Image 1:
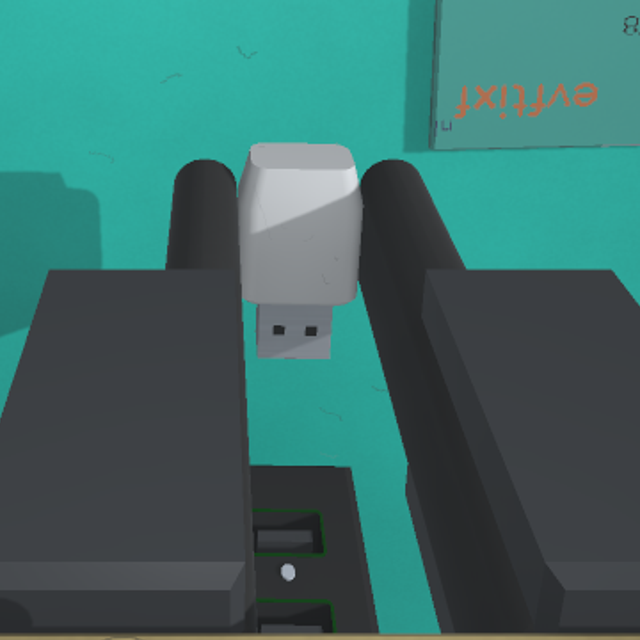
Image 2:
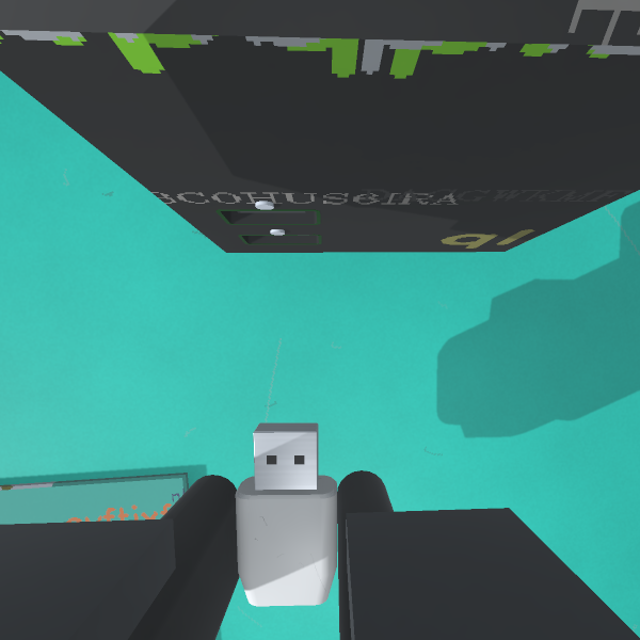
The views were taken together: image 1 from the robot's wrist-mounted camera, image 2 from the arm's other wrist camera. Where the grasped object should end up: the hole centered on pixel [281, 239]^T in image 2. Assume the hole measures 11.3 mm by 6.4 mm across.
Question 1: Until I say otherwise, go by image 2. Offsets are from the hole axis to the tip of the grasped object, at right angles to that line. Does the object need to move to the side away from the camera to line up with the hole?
No
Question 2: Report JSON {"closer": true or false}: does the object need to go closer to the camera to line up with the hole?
{"closer": true}
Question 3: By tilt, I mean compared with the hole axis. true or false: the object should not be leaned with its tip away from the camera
false
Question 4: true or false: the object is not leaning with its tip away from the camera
true
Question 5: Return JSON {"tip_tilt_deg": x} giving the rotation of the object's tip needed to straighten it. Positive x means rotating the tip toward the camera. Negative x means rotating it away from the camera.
{"tip_tilt_deg": -3}
